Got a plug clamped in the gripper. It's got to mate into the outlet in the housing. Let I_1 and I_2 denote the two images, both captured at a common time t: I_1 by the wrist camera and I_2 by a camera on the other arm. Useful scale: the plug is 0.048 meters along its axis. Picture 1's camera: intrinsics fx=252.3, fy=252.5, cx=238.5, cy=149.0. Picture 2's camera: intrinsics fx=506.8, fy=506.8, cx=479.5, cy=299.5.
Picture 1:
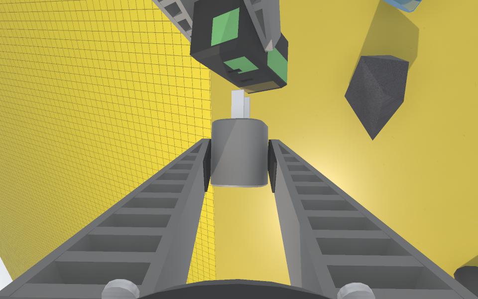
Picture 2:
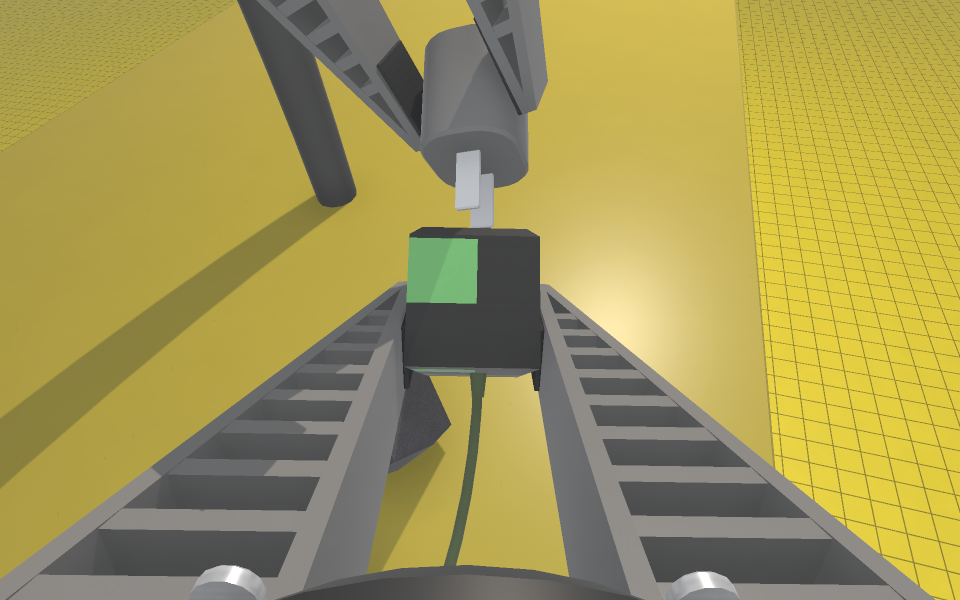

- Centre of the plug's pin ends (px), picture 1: (241, 93)
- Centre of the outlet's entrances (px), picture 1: (240, 76)
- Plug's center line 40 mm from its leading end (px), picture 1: (240, 169)
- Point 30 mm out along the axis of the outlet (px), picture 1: (237, 130)
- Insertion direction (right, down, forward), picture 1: [0.06, -0.99, 0.14]
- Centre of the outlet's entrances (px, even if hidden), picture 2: (480, 257)
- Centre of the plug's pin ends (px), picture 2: (475, 219)
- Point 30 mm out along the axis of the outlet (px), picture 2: (482, 151)
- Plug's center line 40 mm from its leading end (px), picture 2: (477, 88)
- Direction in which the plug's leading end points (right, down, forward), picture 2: [-0.01, 0.97, -0.25]
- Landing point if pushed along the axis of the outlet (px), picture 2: (474, 256)
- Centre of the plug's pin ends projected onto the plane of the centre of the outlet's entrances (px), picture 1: (242, 75)

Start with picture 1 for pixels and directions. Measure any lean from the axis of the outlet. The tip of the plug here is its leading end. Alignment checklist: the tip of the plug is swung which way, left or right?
left

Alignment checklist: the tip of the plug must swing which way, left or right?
right

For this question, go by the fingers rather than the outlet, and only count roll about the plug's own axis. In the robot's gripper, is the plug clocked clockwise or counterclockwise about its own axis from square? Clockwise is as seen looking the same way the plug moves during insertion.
Counterclockwise

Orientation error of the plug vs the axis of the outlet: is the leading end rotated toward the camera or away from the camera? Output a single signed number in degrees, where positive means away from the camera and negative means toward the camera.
-3.4

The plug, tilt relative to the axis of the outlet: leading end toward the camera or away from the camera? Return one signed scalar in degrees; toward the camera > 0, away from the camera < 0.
3.4

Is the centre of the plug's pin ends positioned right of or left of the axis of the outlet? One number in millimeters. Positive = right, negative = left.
0.8

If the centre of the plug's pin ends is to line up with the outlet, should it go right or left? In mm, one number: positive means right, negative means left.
-0.8

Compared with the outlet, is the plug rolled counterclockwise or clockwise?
Clockwise

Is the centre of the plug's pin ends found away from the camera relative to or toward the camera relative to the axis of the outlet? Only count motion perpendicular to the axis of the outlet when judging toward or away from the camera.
Toward

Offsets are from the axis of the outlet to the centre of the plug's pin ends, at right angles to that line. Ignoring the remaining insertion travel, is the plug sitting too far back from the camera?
No.

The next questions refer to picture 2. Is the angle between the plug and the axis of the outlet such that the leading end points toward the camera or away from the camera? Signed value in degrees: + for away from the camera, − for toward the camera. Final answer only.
-4.2

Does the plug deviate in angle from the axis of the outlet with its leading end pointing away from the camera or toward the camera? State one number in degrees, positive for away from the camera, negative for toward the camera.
-4.2
